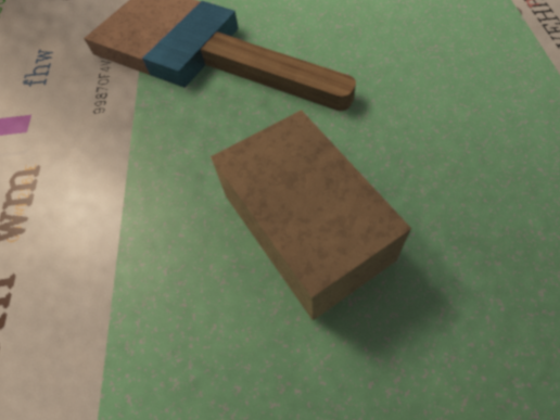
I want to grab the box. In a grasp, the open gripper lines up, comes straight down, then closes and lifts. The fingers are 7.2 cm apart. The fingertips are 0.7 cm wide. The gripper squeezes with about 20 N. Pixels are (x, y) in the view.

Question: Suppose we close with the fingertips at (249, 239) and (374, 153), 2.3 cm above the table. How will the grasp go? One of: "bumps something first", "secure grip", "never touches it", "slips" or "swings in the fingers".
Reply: secure grip
